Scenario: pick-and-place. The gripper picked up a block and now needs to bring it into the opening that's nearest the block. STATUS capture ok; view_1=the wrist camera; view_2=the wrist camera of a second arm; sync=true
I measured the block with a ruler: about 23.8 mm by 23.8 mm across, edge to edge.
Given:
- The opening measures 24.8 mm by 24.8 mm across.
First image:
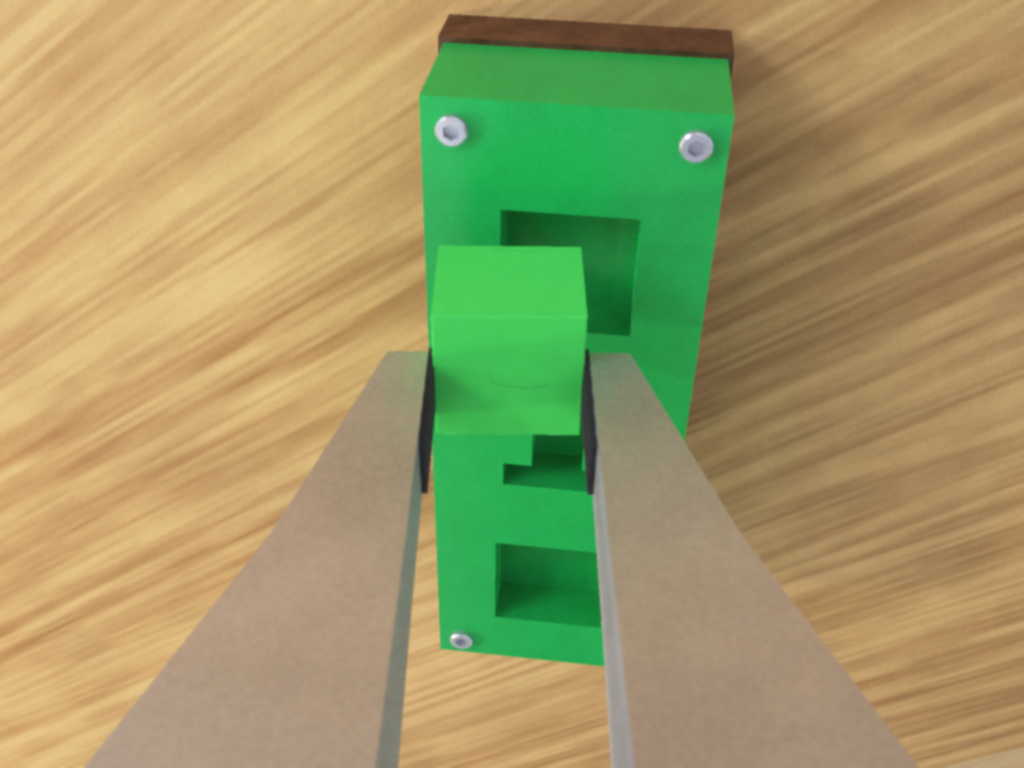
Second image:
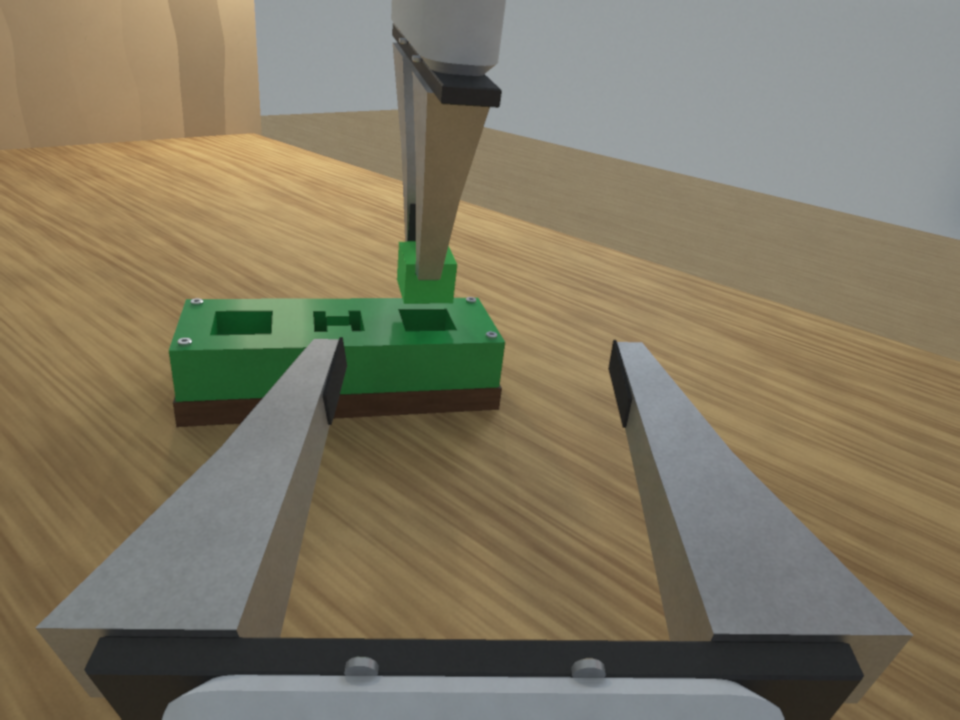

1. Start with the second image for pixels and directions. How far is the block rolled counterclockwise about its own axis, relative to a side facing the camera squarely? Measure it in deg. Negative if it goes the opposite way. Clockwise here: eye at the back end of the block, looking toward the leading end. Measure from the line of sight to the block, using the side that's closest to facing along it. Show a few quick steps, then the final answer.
Across its leading end, its midline runs from (400, 291) to (448, 291)
Square to the camera, that would run from (399, 289) to (448, 293)
So it's rolled about 12° counterclockwise
So: 12
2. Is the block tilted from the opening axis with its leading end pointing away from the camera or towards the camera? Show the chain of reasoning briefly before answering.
Leading end at (424, 291)
10 mm back along its center line: (425, 273)
If it were straight, that would be at (425, 272)
The difference has a component of 0.8 px towards the camera
At about 0.75 px/mm, that's 0.8 / 0.75 = 1.1 mm
Its back end leans asin(1.1 / 10) = 6° that way, so its leading end points away from the camera
So: away
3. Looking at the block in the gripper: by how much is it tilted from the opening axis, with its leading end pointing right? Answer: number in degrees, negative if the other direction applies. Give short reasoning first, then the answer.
Leading end at (424, 291)
10 mm back along its center line: (425, 273)
If it were straight, that would be at (425, 272)
The difference has a component of 0.3 px right
At about 2.09 px/mm, that's 0.3 / 2.09 = 0.1 mm
Its back end leans asin(0.1 / 10) = 1° that way, so its leading end points left
So: -1
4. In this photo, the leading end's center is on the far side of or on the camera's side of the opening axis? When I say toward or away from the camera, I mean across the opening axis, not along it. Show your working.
The second image: leading end at (424, 291), opening at (427, 319)
The first image: leading end at (509, 304), opening at (567, 275)
Let g be the gap along the axis, d the offset away from the second image's camera, and s the offset to the right in the second image
s ≈ -2.2 mm
In the second image it looks 13.6 mm out along the axis: 0.91 g + 0.42 d = 13.6
In the first image it looks -9.3 mm across the axis (right is positive): -0.99 d + 0.13 s = -9.3
Solving: g = 10.7 mm, d = 9.1 mm
So: far side
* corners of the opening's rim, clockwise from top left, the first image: (500, 209), (642, 219), (629, 336), (499, 325)
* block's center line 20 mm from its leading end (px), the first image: (508, 375)
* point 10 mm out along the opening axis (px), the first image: (563, 305)
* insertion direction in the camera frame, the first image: [0.12, -0.61, 0.79]
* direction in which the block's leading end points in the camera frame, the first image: [0.00, -0.62, 0.79]
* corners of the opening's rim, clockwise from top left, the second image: (397, 309), (446, 308), (457, 330), (405, 331)
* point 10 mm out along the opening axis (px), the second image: (428, 300)
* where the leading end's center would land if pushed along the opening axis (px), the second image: (423, 311)
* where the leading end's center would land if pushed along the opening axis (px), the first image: (516, 272)
